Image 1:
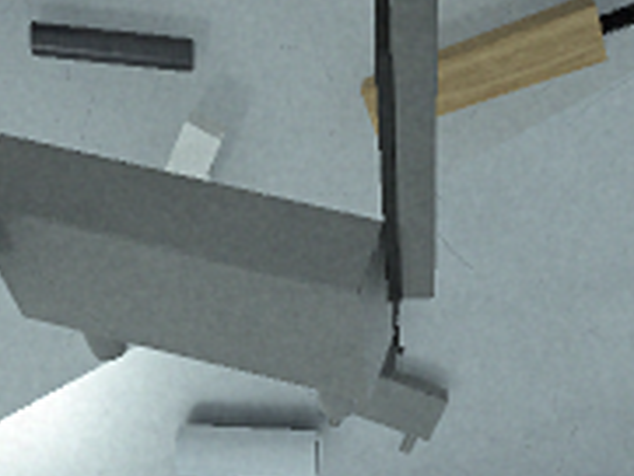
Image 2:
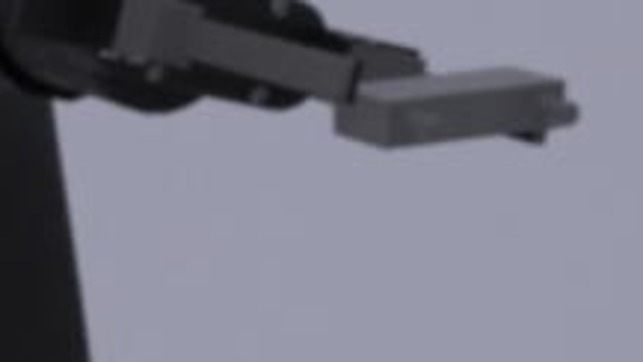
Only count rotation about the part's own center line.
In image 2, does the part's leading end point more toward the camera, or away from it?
toward

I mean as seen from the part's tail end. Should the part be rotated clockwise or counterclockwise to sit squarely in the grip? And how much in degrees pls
counterclockwise, 16°

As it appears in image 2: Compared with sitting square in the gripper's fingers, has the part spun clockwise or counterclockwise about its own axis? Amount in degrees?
counterclockwise, 16°

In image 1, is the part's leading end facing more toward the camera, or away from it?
away

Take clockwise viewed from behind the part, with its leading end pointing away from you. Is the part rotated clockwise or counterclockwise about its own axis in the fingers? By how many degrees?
clockwise, 16°

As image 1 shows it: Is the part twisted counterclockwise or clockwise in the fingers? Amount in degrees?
clockwise, 16°
